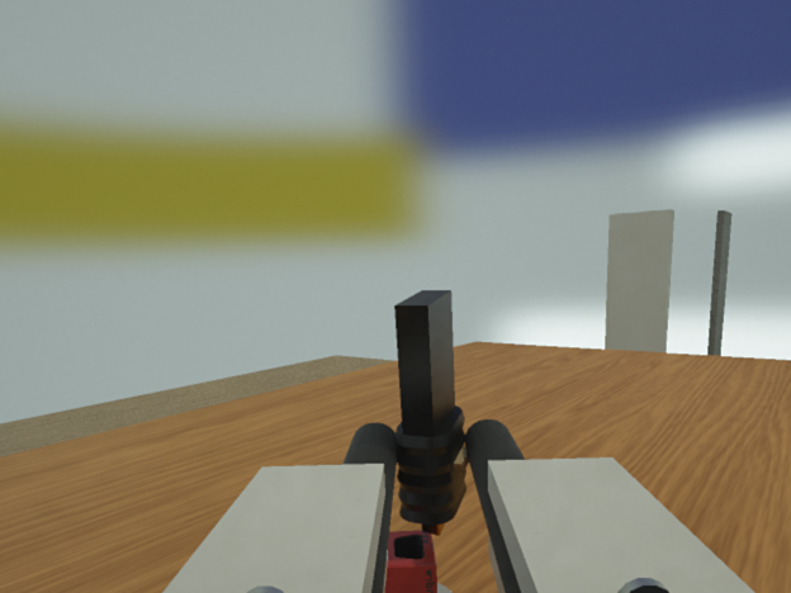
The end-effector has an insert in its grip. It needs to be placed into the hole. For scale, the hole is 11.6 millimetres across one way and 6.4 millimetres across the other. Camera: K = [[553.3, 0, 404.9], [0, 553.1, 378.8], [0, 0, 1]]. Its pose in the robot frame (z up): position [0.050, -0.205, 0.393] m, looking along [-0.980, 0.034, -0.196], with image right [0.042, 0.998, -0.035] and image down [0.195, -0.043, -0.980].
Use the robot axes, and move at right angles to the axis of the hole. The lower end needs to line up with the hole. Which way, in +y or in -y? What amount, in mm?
-y, 7.0 mm
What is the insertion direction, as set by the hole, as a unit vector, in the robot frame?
[0.00, 0.00, -1.00]
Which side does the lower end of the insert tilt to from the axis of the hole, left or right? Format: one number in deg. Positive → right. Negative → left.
1
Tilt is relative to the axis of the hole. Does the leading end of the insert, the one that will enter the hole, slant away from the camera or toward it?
away
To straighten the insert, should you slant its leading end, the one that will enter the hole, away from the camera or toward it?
toward
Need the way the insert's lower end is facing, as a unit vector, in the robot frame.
[-0.11, 0.03, -0.99]
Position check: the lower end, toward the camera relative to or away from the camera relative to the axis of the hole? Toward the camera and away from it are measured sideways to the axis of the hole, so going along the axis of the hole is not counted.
away
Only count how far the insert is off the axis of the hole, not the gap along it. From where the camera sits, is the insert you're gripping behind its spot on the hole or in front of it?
Behind
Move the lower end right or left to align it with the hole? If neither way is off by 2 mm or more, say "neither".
left
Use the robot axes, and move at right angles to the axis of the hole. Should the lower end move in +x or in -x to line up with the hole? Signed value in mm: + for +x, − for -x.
4.3
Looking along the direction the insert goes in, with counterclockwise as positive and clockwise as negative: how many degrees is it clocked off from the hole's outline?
-20°
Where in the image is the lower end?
(435, 523)
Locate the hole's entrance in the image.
(408, 546)
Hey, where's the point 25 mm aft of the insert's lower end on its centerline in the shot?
(431, 431)
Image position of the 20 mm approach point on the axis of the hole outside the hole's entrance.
(405, 468)
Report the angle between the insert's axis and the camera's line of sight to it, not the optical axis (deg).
58°
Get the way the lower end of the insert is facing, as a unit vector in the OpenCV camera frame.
[0.06, 0.95, 0.30]
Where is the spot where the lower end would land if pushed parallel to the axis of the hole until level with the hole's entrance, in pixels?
(435, 536)
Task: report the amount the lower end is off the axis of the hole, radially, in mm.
8.2 mm
